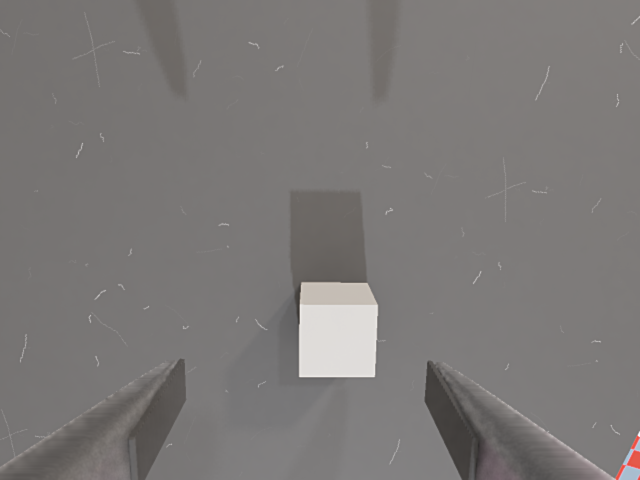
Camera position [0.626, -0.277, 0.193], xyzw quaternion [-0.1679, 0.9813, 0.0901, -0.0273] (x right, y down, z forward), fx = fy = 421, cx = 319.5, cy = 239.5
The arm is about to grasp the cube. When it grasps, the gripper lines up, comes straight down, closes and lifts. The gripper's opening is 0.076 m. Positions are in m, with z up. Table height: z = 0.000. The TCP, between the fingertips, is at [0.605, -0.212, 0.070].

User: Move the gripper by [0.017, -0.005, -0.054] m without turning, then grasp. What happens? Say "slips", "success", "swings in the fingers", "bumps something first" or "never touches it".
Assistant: bumps something first
